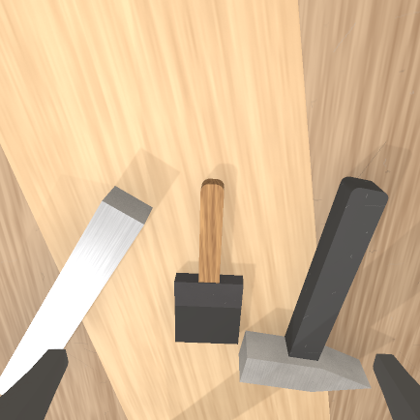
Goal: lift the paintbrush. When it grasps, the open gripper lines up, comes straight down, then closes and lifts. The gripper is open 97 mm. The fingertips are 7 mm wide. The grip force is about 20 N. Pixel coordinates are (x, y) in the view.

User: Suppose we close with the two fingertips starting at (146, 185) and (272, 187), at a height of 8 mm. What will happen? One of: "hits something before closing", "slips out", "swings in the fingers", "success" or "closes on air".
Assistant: success
